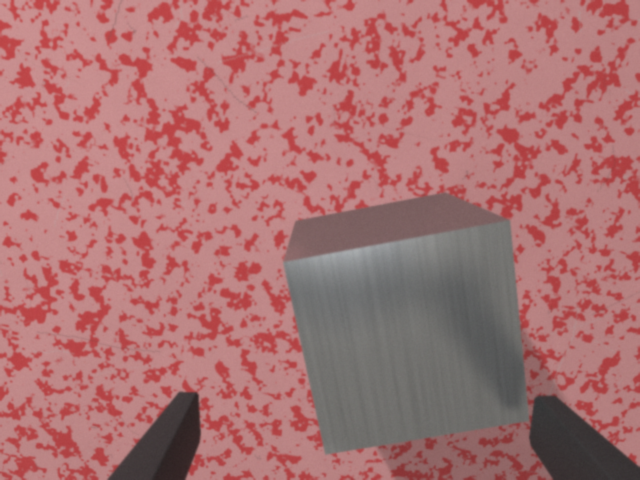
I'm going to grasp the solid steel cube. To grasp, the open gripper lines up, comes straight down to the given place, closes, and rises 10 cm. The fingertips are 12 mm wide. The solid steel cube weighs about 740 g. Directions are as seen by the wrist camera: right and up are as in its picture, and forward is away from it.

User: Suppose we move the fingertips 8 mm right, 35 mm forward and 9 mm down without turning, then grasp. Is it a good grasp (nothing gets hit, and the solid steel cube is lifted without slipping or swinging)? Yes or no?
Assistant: No

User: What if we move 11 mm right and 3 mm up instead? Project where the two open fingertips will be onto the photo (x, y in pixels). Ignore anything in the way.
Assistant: [252, 401] and [584, 404]
